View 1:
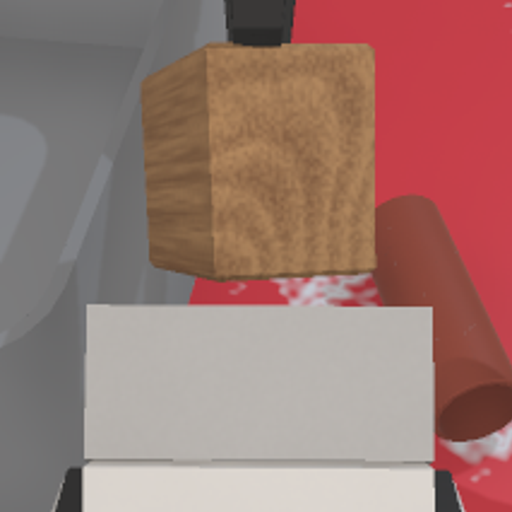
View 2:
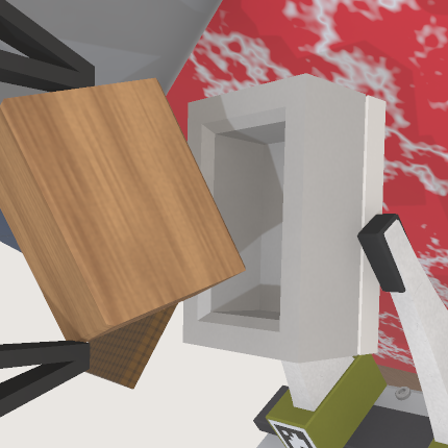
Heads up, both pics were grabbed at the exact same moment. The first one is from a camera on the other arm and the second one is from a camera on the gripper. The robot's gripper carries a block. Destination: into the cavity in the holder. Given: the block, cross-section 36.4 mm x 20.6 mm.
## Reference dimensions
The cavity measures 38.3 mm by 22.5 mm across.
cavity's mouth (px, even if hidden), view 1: [259, 357]
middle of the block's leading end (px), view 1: [252, 270]
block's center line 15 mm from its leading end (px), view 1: [248, 155]
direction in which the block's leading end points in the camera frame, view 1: [0.03, 0.97, 0.25]
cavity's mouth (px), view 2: [238, 221]
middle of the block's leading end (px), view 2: [179, 194]
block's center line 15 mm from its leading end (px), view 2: [105, 216]
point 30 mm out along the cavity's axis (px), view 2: [92, 207]
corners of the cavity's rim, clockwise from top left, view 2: [207, 132], [278, 118], [272, 320], [202, 312]
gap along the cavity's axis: 13 mm
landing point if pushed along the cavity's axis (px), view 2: [235, 201]
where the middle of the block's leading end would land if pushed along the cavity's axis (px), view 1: [251, 364]

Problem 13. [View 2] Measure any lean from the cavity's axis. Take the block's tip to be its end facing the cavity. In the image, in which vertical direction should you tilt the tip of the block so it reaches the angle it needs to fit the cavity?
Down

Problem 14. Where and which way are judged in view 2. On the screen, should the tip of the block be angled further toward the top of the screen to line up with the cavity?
No

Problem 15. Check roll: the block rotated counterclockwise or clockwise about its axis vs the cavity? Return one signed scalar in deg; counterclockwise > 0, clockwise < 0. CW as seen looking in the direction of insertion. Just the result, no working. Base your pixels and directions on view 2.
+17

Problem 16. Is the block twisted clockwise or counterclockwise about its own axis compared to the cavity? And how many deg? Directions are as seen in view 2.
17 degrees counterclockwise

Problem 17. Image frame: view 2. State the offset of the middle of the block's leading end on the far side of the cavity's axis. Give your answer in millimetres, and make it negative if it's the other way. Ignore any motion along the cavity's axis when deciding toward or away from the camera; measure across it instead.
+1

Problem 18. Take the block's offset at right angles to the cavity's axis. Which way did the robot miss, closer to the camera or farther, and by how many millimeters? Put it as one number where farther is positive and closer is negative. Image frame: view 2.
+1 mm

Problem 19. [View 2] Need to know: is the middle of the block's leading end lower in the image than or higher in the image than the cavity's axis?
higher

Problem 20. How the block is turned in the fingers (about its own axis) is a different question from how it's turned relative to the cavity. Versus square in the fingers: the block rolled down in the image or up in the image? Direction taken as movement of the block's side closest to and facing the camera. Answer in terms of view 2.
up

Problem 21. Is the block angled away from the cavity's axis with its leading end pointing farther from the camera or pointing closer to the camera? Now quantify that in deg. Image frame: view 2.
0 degrees

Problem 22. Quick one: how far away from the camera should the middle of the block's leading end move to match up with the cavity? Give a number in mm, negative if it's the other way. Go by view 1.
-4

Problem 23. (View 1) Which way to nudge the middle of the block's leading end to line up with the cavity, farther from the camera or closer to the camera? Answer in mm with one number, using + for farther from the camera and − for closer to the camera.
-4
